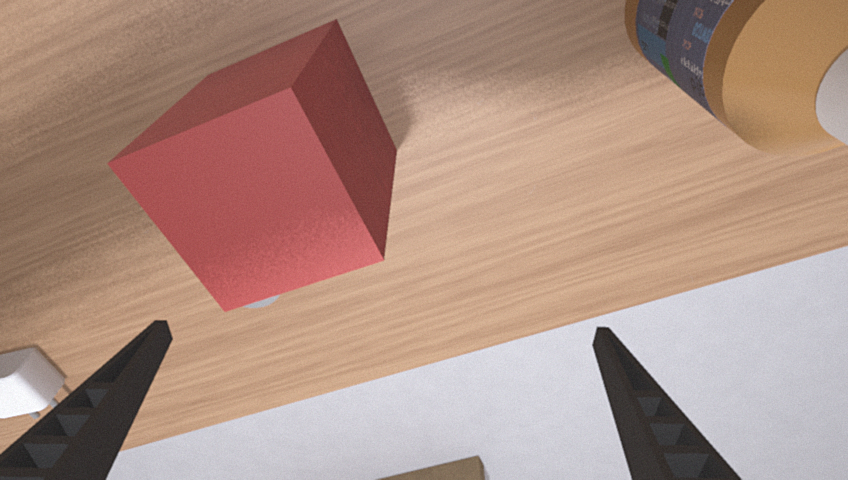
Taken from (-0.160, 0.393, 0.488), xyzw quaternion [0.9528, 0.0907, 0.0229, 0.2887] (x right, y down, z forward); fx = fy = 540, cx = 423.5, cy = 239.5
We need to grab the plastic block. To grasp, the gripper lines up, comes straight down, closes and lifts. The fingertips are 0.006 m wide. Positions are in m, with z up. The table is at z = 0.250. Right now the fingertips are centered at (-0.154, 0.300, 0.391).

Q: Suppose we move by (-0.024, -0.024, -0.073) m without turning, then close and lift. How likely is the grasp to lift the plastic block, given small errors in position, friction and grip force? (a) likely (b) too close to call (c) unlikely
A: c

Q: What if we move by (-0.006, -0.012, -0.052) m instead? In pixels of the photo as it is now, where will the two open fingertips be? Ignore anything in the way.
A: (216, 245) and (526, 250)
